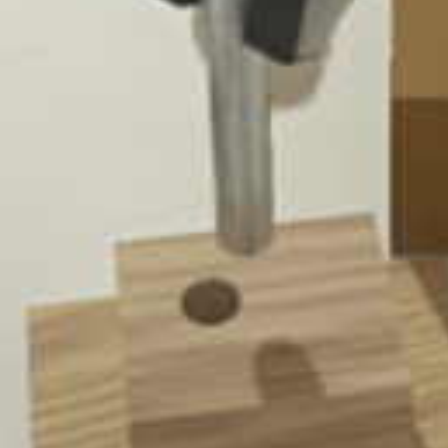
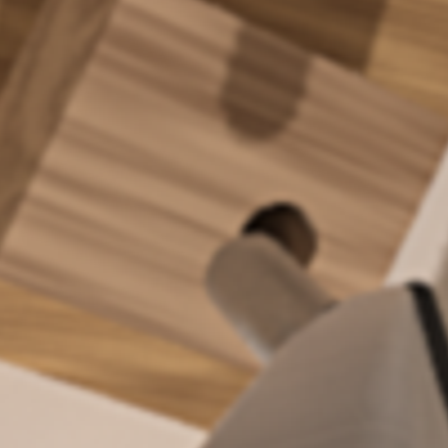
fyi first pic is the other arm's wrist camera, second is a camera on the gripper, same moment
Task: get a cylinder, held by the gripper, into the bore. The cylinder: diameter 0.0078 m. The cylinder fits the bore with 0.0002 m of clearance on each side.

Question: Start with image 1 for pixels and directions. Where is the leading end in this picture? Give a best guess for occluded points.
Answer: (245, 241)

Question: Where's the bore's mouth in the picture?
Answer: (210, 301)

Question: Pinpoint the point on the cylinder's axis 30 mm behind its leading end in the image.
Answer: (237, 65)

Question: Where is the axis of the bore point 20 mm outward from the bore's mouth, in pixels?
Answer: (204, 192)

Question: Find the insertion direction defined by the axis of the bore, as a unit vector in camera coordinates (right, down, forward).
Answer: [0.00, 0.85, 0.53]

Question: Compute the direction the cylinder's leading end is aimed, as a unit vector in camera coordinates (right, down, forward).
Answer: [0.01, 0.86, 0.51]

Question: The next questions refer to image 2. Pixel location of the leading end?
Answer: (243, 272)

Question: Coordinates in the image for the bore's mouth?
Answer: (278, 243)

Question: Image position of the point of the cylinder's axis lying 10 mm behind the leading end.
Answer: (279, 310)

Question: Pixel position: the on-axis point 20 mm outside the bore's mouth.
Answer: (355, 308)

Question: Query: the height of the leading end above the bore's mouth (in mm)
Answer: 8 mm

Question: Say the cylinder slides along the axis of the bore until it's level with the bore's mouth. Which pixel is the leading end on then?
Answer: (218, 249)

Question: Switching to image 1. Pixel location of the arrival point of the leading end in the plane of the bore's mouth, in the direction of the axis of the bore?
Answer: (247, 282)

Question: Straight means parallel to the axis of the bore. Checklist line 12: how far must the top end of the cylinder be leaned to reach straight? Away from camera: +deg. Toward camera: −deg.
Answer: -2°

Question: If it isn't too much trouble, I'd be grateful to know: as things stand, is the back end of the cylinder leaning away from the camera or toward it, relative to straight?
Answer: Away

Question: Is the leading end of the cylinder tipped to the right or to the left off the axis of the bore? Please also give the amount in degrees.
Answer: 0 deg

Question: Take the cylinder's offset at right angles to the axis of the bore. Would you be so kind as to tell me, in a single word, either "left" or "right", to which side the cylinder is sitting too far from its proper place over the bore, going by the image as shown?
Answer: right

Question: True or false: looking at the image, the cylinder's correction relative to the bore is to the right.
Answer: False

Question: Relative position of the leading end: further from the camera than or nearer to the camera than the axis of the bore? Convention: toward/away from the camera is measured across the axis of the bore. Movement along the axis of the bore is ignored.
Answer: Further

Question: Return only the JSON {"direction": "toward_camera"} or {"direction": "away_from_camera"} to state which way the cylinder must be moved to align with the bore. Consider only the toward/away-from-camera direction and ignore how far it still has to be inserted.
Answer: {"direction": "toward_camera"}

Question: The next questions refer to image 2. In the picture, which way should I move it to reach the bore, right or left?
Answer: right

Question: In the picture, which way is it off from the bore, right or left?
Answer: left
